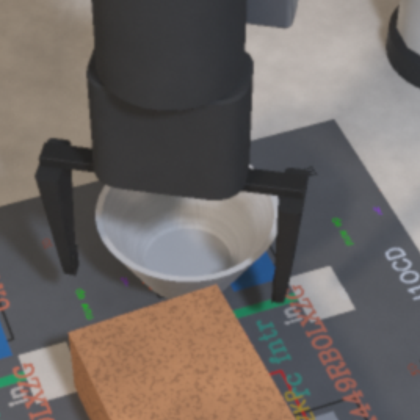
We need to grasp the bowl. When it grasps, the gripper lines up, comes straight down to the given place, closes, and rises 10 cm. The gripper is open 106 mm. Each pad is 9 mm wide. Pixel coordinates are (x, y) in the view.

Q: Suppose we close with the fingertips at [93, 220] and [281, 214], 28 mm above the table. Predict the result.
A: It's held firmly, and lifts cleanly.
